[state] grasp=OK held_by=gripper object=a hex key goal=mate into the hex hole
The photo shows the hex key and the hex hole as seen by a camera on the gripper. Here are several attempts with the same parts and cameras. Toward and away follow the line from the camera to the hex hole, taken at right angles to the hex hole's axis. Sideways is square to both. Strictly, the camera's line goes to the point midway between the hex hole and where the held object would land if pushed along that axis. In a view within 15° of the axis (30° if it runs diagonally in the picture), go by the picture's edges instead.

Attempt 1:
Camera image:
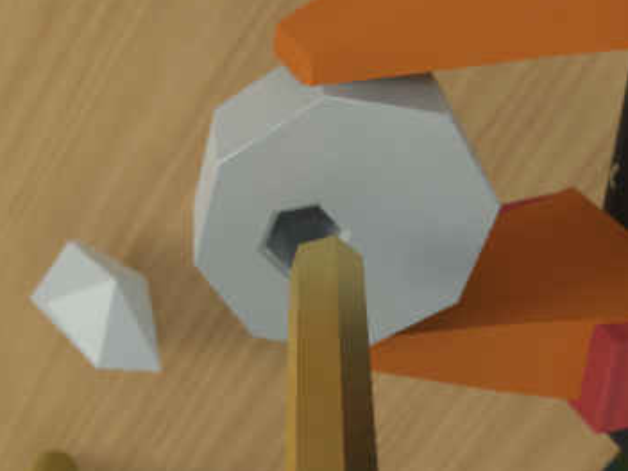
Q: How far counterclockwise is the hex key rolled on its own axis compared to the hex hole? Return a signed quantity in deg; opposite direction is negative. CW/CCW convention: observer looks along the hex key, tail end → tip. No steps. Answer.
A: +8.4
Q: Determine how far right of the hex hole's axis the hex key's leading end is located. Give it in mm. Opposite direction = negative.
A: +2.3
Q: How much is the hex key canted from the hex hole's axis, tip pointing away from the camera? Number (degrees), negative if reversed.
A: -0.1
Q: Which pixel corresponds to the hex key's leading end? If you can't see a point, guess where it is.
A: [325, 263]

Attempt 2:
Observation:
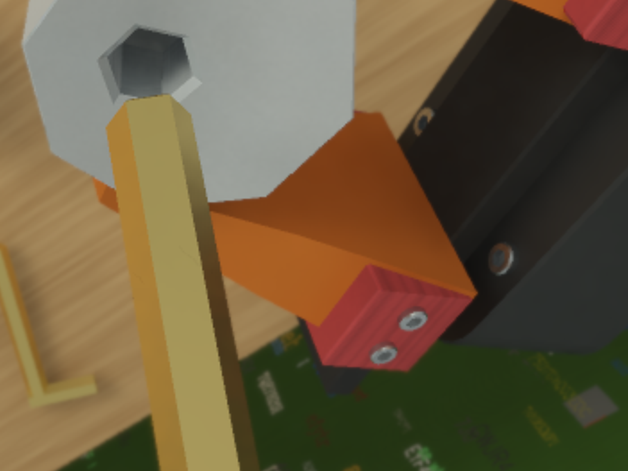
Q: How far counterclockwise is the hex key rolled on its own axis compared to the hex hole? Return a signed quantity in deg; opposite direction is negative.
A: +16.6
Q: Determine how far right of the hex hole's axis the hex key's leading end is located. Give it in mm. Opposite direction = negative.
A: -0.1
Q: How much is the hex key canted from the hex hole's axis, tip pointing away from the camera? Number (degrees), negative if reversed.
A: -18.1
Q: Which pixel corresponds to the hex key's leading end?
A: [147, 116]

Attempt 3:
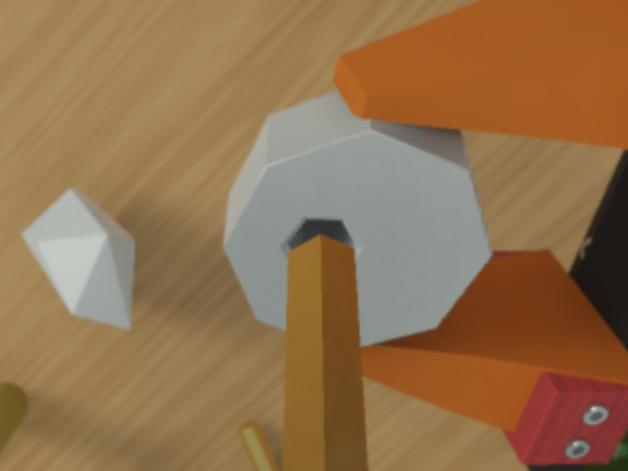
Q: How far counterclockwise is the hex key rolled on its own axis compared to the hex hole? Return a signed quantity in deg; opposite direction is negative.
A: -23.7
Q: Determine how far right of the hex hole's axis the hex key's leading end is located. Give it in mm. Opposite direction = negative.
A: 0.0
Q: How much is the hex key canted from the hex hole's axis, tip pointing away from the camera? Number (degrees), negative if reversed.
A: +0.1
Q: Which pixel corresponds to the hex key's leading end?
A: [321, 263]

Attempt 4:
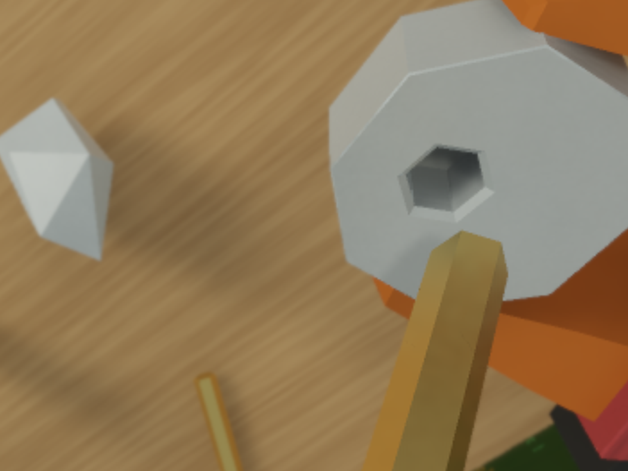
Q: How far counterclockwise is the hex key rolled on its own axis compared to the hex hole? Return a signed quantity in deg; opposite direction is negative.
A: +0.1
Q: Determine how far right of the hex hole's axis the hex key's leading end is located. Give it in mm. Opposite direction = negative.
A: +1.4
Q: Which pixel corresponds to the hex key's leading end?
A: [470, 259]

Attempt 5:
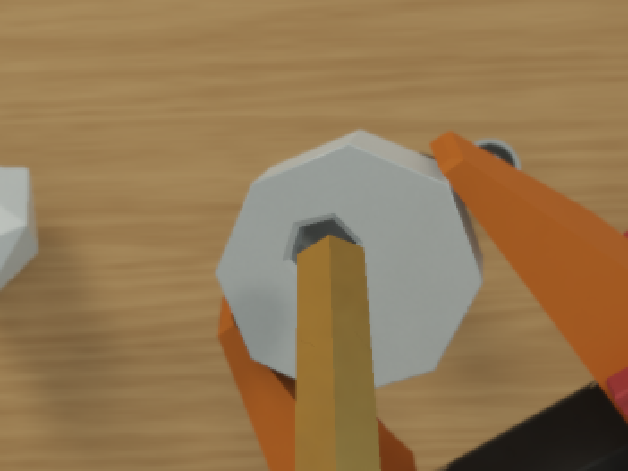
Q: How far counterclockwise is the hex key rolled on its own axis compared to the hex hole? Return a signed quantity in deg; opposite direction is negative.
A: +19.5
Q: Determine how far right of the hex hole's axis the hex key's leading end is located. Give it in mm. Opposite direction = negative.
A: +4.4
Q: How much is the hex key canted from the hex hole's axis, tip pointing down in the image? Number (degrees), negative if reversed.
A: -19.9
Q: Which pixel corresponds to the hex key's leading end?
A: [331, 263]

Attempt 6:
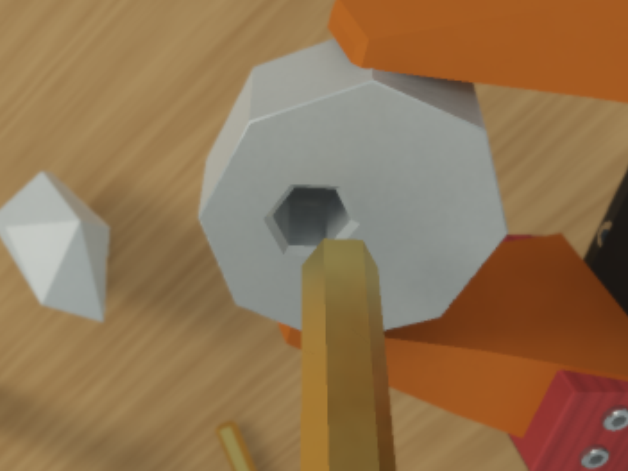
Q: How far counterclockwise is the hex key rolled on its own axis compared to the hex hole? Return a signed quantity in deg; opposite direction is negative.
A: +1.4
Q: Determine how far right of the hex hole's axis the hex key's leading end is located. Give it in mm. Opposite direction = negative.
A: +3.5
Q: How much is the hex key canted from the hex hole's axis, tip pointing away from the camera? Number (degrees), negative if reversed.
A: 0.0
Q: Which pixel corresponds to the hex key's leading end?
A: [339, 264]

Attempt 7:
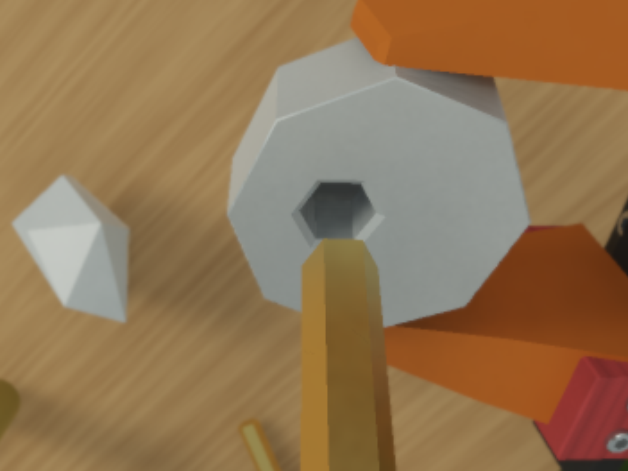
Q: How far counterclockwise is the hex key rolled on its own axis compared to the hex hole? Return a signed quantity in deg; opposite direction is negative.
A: 0.0
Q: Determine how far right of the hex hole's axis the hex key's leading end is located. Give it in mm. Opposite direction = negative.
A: 0.0
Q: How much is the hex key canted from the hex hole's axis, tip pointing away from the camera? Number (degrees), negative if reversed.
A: 0.0
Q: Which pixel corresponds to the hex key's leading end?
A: [339, 264]

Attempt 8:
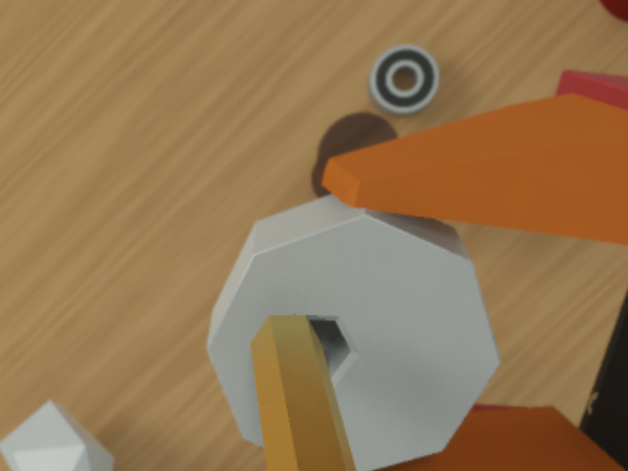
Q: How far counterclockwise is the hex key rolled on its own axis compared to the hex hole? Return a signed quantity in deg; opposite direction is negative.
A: 0.0
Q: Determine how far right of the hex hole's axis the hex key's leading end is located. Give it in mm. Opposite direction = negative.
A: -3.8
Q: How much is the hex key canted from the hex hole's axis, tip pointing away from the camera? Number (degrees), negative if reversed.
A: -3.0
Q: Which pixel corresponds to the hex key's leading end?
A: [285, 341]
